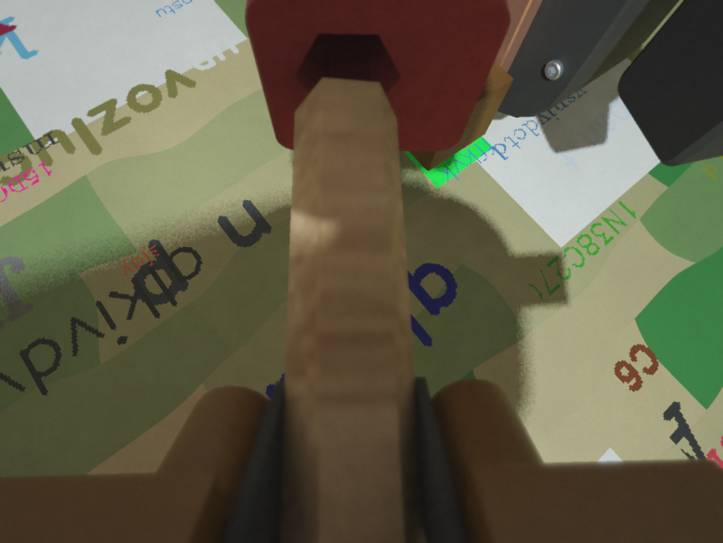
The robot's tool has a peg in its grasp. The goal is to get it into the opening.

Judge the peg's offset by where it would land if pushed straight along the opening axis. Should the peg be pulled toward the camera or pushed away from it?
pulled
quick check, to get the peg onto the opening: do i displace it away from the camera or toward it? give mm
toward the camera, 4.2 mm
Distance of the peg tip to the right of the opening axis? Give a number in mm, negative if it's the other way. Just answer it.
-0.4
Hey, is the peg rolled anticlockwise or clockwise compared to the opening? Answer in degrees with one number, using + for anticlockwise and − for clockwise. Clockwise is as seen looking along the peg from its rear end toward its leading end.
-5.3
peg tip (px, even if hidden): (346, 113)
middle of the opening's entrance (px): (348, 76)
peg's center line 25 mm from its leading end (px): (348, 227)
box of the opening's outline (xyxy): [297, 33, 398, 110]
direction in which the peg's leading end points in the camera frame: [-0.03, -0.94, 0.33]
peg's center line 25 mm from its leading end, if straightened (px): (348, 227)
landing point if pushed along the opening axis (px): (346, 93)
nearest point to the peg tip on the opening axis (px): (348, 97)
